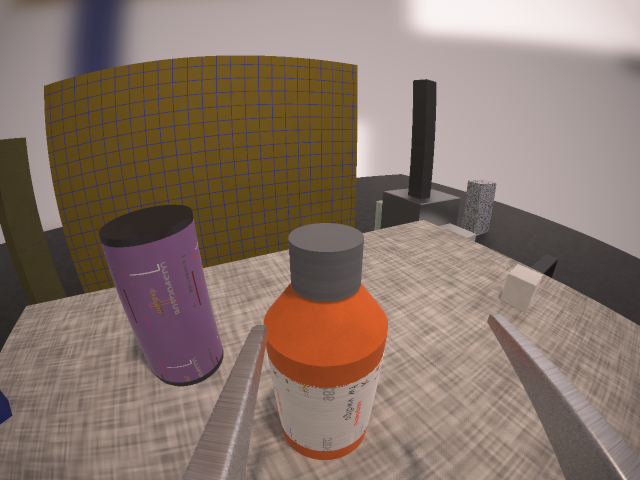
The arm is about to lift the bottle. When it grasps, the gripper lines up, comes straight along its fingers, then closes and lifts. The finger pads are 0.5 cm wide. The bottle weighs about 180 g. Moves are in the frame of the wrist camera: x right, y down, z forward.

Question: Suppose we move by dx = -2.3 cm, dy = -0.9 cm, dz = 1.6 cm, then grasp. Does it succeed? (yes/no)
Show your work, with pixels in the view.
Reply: Open fingertips: (215, 290) and (416, 289)
Their height above the table: 11.4 cm
Way in: clear.
The fingers overlap it by 0.3 cm from their tips.
They meet a corner or a slope.
That's too steep for friction to hold.
Answer: no

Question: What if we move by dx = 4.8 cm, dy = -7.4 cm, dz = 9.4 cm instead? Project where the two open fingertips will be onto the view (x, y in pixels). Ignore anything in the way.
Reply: (367, 170) and (469, 175)

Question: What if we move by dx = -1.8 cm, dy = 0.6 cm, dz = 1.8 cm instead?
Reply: (230, 327) and (423, 325)
